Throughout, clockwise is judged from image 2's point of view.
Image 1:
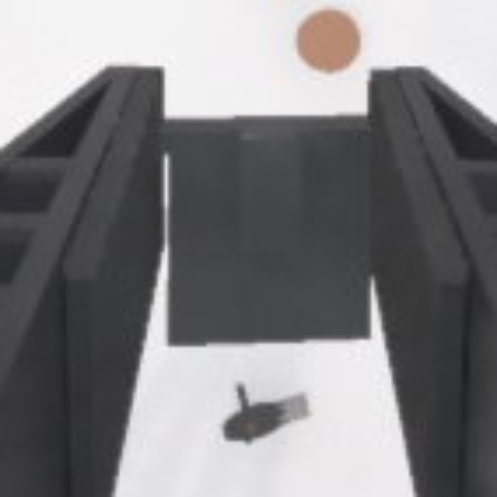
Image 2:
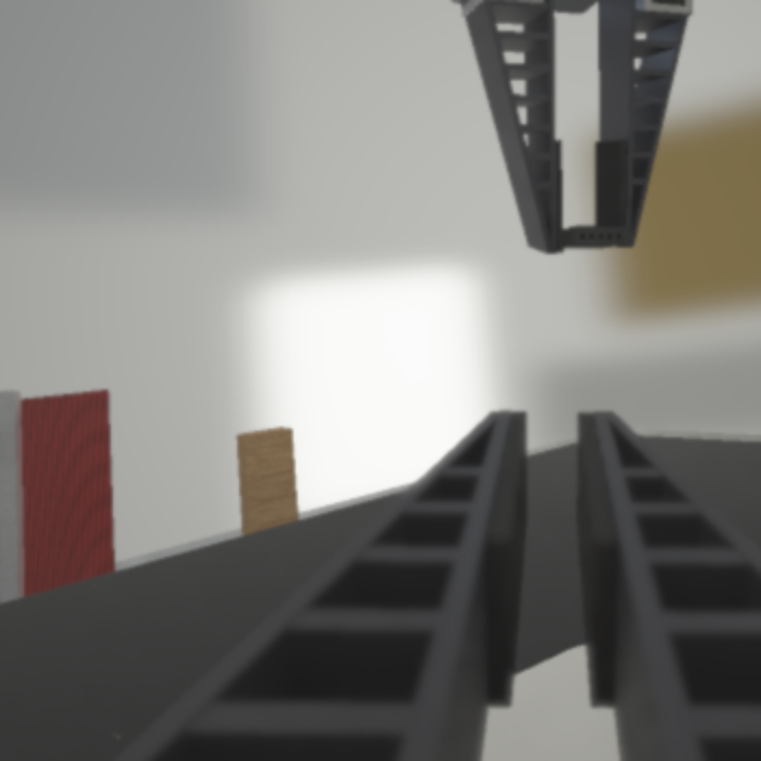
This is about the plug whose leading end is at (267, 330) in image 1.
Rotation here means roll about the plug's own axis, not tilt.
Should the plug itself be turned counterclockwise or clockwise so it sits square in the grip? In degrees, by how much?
counterclockwise, 4 degrees
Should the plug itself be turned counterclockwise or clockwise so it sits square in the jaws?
counterclockwise
